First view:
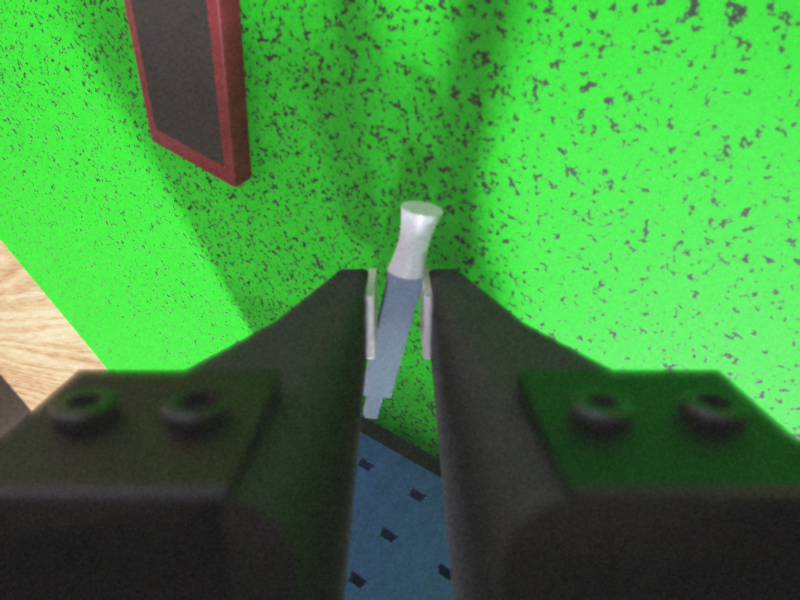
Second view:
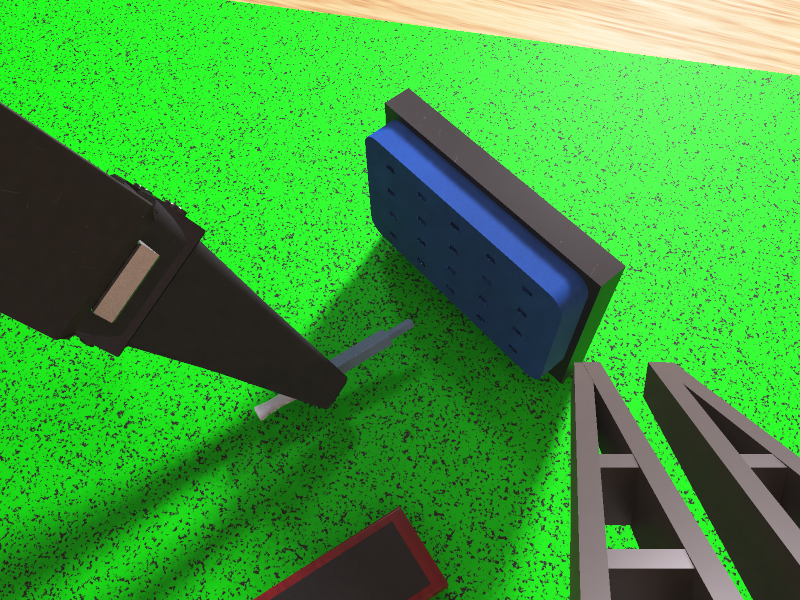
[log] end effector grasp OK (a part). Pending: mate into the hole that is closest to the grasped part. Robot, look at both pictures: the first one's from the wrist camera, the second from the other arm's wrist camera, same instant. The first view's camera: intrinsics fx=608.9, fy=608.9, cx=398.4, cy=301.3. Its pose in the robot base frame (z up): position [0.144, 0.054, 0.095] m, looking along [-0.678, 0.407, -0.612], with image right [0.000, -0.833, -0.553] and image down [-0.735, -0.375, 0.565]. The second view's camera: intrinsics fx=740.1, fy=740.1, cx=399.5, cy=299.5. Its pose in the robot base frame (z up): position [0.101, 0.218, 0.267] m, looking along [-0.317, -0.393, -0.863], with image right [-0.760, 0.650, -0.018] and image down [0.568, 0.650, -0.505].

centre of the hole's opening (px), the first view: (366,464)
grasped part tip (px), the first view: (370,415)
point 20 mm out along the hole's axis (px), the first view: (363,422)
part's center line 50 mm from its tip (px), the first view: (405,275)
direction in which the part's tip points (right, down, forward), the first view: [-0.18, 0.71, 0.68]
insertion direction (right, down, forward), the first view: [0.00, 0.74, 0.68]
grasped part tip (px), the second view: (411,321)
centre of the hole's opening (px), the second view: (450,289)
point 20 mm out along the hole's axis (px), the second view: (411,319)
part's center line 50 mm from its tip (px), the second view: (298,389)
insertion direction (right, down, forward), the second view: [0.76, -0.57, 0.32]
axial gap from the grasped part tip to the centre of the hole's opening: 19.8 mm
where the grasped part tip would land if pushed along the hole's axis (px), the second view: (449,292)
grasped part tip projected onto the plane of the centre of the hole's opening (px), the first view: (373,457)
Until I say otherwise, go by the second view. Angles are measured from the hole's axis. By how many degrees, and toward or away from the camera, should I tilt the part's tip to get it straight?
8 degrees, away from the camera.
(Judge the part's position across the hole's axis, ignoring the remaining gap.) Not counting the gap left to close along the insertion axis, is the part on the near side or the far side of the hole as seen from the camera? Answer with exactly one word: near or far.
far
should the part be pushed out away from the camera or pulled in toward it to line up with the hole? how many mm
pulled in toward the camera, 2.9 mm
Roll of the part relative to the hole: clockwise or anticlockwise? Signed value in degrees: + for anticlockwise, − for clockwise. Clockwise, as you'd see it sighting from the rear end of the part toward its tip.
34
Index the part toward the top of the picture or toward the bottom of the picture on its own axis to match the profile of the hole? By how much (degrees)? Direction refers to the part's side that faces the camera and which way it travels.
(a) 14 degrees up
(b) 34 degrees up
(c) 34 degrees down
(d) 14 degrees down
c
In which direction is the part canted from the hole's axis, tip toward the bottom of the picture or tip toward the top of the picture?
down
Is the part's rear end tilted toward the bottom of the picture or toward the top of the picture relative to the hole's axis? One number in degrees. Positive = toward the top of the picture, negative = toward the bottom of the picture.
6
